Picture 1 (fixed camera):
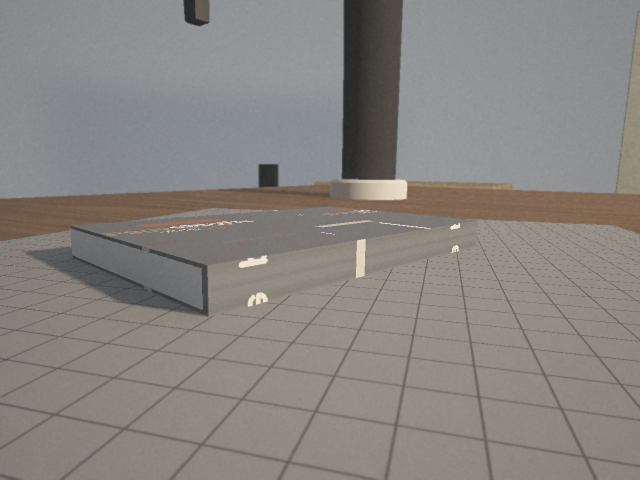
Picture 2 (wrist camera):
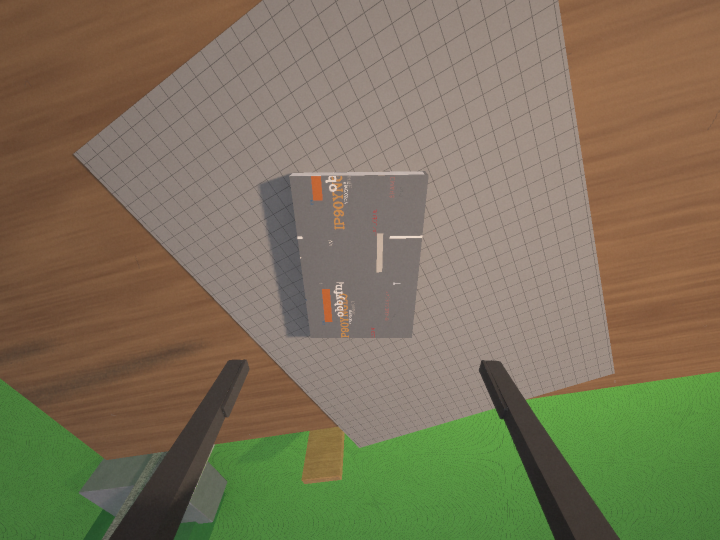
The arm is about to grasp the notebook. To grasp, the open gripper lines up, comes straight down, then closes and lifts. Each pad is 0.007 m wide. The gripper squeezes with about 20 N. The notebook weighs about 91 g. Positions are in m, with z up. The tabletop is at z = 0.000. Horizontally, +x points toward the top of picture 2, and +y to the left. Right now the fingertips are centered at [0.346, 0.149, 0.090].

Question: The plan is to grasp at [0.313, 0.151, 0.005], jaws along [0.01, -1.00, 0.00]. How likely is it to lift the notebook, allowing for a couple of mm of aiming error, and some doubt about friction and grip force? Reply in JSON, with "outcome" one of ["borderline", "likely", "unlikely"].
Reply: {"outcome": "likely"}
